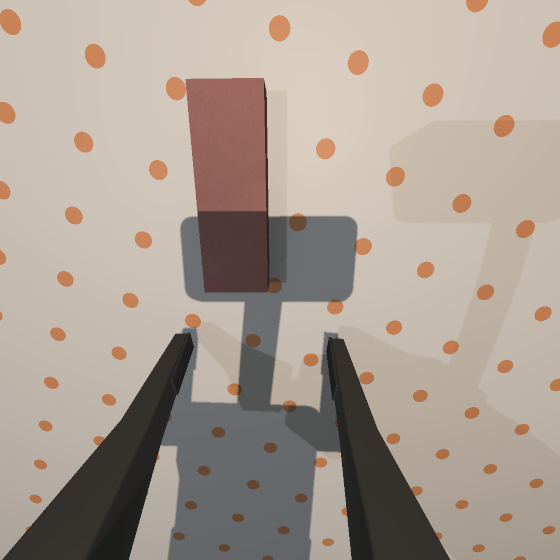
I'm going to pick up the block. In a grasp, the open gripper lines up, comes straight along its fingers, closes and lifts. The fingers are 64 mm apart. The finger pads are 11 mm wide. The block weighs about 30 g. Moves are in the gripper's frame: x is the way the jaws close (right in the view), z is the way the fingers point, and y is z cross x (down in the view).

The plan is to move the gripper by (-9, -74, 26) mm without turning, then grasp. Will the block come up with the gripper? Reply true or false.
true

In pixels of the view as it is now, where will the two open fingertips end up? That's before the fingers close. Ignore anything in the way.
(154, 161) and (319, 165)

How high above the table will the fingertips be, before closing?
12 mm
